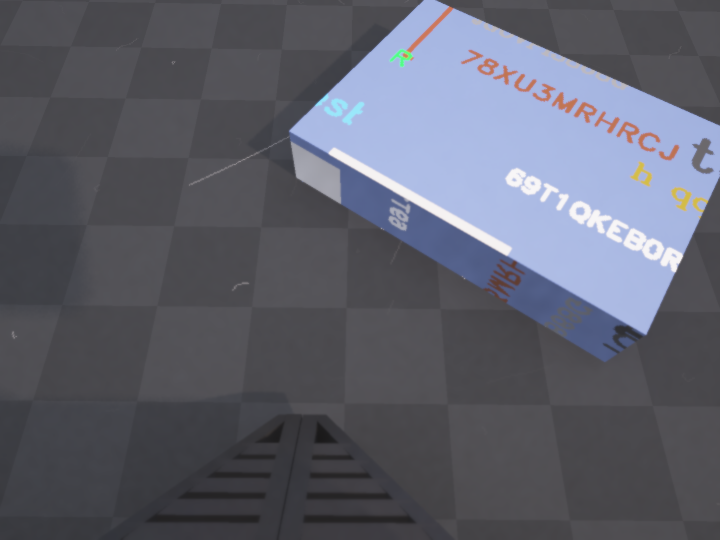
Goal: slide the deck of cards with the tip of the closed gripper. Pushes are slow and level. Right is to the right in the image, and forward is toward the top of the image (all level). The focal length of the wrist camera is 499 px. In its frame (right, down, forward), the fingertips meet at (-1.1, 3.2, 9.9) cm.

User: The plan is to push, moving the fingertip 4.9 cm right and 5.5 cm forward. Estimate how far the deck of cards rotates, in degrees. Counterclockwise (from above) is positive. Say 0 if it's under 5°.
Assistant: 14

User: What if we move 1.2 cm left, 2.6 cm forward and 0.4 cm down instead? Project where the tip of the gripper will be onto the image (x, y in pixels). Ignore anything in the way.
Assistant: (257, 316)
